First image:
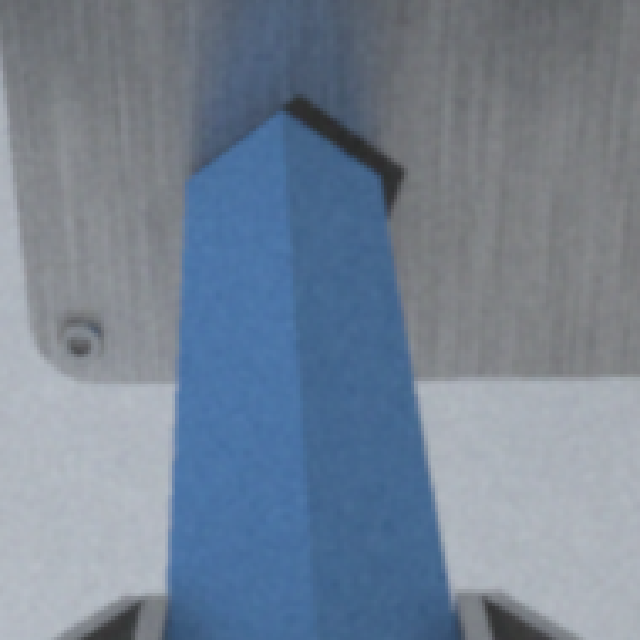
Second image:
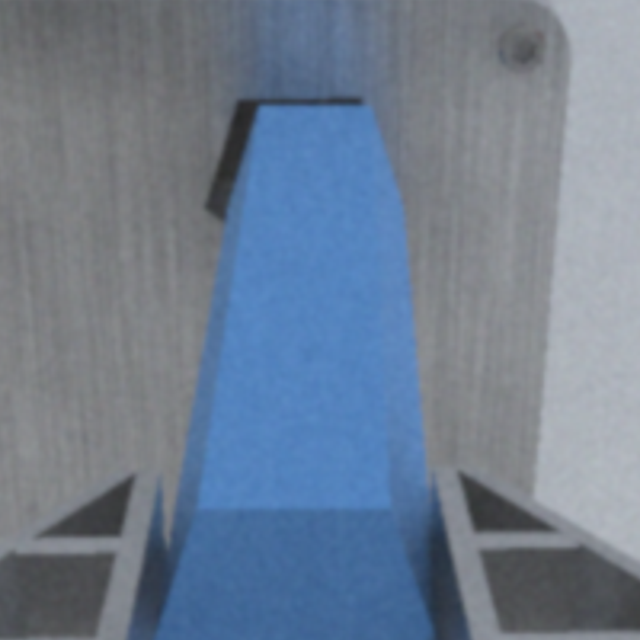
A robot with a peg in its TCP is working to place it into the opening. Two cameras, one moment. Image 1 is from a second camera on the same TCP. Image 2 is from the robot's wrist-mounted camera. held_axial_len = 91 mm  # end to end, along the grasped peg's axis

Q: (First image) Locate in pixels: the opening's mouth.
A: x=300, y=204
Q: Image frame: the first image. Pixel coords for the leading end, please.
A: x=283, y=208
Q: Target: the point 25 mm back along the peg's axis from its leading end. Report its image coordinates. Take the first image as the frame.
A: x=290, y=317
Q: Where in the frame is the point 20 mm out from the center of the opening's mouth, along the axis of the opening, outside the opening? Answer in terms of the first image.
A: x=303, y=281
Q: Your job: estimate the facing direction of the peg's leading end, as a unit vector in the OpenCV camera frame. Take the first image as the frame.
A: [-0.04, -0.62, 0.79]
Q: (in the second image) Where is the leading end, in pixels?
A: x=315, y=180
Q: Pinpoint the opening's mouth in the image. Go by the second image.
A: x=299, y=179
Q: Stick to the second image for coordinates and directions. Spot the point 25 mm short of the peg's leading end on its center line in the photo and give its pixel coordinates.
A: x=311, y=260
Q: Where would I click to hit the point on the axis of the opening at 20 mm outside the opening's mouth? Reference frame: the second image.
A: x=299, y=249
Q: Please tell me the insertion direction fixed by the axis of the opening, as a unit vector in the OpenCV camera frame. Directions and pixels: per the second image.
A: [0.00, -0.54, 0.84]
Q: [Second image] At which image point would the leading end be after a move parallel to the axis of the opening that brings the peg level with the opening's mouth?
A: x=315, y=178
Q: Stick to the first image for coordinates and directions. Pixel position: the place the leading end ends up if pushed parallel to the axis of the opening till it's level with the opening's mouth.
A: x=283, y=206
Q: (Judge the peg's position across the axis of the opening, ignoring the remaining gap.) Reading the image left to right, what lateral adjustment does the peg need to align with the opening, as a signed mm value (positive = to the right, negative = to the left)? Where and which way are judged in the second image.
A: -2 mm
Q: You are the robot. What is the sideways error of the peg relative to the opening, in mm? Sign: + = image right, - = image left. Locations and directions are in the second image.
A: +2 mm
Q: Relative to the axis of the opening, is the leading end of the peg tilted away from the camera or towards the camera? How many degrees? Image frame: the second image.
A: 2° away
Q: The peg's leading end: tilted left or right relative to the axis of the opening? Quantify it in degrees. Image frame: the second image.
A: 1° right
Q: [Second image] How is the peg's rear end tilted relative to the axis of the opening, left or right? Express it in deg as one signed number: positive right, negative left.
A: -1
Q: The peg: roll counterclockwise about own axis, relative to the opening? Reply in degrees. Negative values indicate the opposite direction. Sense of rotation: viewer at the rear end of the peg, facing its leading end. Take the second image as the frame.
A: 0
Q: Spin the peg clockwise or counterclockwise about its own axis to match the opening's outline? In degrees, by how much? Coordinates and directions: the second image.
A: 0°
